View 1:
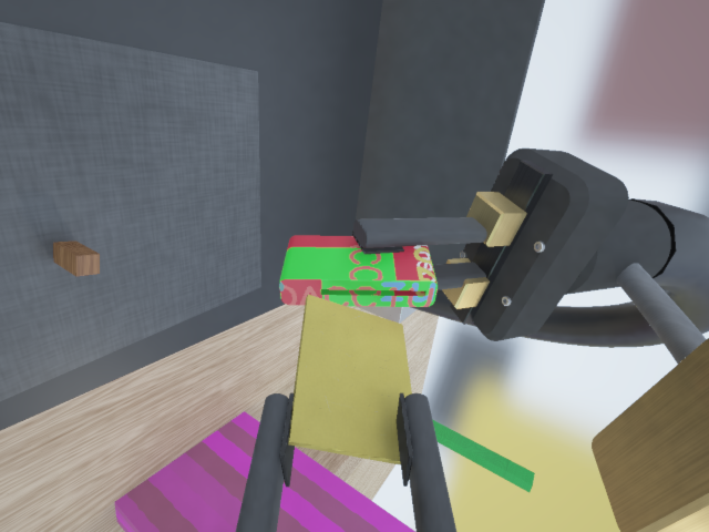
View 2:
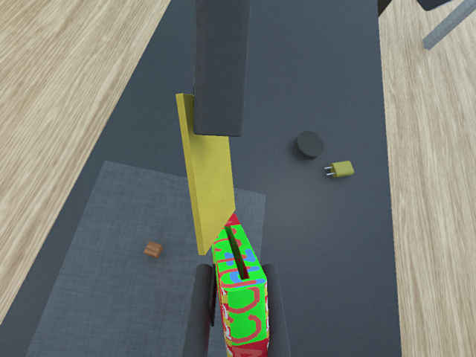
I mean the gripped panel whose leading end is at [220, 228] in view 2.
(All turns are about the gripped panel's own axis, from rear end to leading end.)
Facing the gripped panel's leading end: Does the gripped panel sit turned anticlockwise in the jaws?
yes
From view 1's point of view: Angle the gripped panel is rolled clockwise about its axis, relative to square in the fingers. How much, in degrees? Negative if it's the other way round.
25
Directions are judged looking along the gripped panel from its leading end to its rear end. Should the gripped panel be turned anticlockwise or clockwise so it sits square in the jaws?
clockwise
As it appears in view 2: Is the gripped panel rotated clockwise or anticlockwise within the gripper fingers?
clockwise
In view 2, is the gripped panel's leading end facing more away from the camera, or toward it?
away
